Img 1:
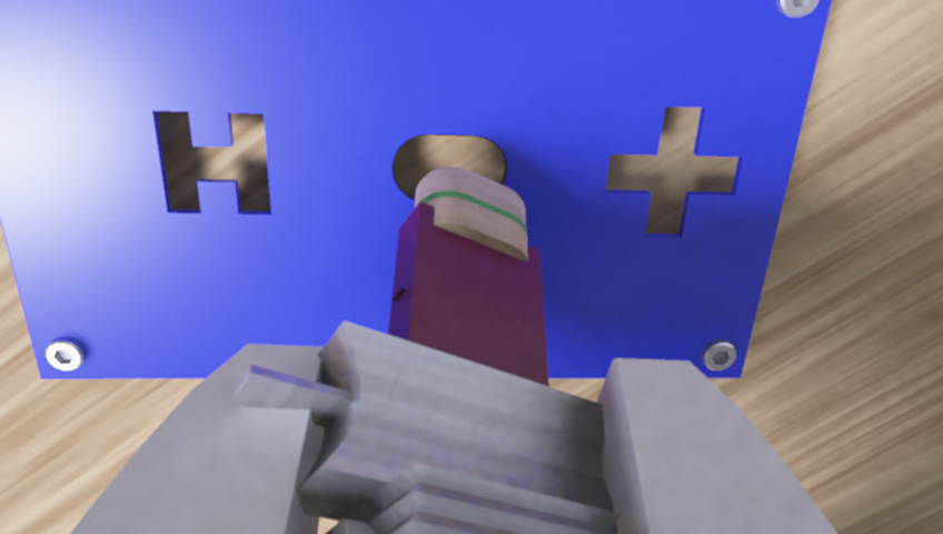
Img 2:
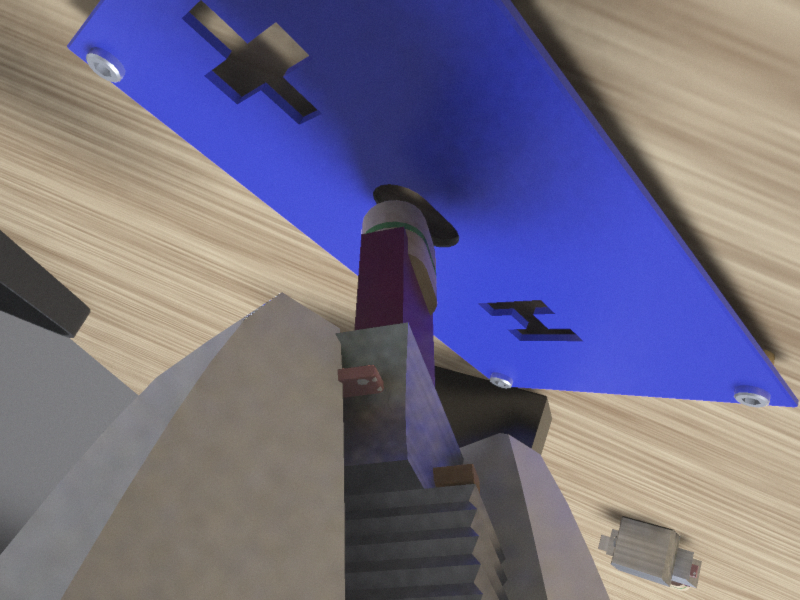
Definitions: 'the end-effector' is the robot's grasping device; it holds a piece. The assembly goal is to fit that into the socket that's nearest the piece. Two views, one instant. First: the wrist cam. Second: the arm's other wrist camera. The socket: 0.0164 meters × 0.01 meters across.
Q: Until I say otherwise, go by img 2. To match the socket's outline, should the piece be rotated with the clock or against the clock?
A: against
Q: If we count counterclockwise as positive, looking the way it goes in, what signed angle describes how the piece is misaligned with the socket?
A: -27°
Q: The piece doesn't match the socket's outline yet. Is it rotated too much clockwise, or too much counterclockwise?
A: It's rotated too much clockwise.
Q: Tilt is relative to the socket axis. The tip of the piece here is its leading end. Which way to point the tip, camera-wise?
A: Toward the camera.
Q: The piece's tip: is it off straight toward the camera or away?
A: Away, by 20°.
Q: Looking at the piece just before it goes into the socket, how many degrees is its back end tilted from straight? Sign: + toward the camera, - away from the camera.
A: +20°
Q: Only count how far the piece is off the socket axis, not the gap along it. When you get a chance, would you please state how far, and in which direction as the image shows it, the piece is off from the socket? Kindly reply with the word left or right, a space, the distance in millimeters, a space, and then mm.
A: left 1.1 mm
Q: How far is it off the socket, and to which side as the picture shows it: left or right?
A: 1.1 mm to the left
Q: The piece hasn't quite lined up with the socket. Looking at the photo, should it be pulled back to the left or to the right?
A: It should be pulled back to the right.
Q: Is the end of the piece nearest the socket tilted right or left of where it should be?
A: left
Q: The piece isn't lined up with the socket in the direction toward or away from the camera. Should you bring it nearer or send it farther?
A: Farther
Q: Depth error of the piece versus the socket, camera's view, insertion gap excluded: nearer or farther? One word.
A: nearer
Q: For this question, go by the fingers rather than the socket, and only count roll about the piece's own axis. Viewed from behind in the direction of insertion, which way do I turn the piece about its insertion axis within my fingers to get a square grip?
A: Anticlockwise
